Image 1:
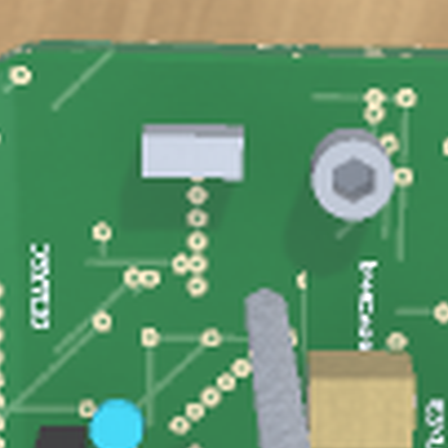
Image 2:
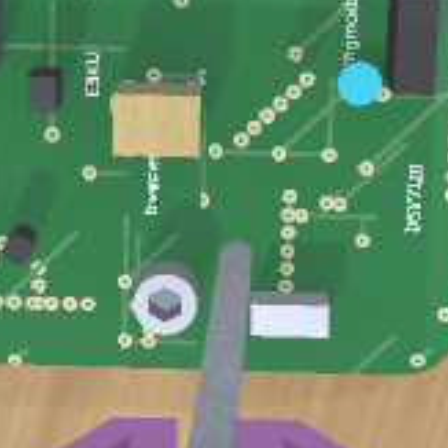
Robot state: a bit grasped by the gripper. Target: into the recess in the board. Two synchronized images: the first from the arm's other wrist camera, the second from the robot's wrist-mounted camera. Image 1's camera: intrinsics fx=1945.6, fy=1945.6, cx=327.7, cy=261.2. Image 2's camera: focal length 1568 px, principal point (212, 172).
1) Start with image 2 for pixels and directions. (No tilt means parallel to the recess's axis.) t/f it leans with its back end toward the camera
true
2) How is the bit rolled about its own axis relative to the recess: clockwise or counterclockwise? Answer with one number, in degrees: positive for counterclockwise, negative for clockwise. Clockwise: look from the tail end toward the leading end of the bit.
0
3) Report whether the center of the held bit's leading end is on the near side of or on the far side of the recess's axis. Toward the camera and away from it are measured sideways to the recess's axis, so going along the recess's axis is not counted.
Near side
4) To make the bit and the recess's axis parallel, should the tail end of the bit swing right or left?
Right
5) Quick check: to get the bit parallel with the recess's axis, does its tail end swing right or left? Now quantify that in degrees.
Right, 2°
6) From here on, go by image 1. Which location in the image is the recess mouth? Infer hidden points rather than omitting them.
(353, 180)
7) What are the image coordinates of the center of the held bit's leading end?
(265, 307)
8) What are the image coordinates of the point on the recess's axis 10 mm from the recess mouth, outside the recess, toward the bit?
(360, 211)
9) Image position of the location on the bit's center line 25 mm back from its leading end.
(283, 435)
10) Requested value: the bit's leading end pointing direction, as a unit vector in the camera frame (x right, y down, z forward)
[-0.08, -0.31, 0.95]
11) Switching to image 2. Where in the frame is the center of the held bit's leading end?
(236, 256)
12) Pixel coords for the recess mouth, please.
(165, 304)
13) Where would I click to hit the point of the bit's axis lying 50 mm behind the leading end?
(212, 442)
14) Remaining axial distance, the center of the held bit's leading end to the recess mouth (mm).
9 mm
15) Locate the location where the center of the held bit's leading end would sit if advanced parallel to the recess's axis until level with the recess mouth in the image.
(235, 231)
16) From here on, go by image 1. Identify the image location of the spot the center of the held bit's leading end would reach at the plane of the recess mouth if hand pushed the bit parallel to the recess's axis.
(263, 274)
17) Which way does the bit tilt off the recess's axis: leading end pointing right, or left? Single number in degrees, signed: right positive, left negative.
-2
